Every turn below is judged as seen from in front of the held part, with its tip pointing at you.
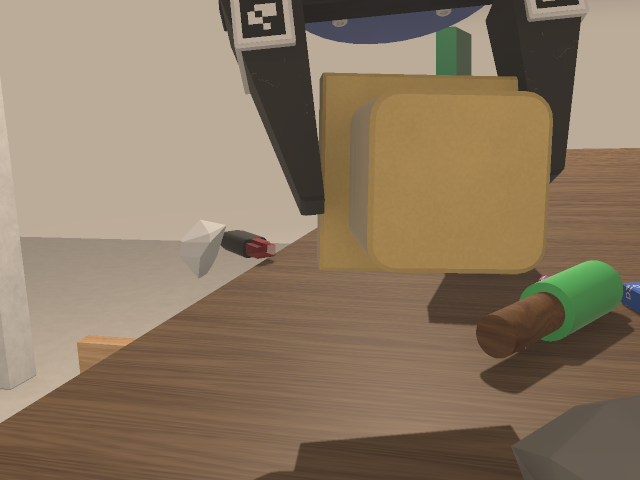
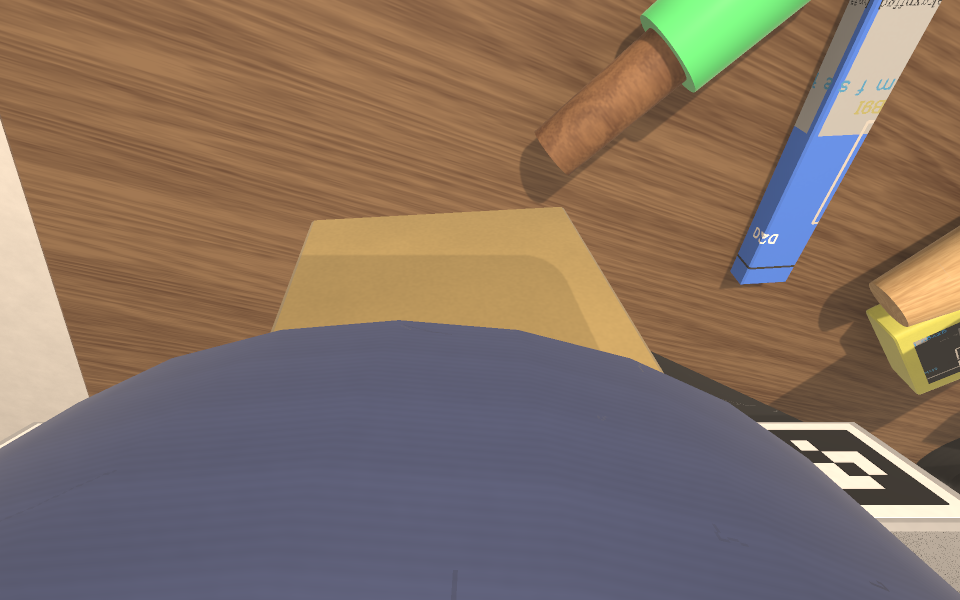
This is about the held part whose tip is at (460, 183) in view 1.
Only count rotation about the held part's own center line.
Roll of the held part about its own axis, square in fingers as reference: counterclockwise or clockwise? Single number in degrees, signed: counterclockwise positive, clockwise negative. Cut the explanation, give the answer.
-7.0
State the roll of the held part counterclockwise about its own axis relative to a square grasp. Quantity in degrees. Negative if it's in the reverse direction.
-7.0
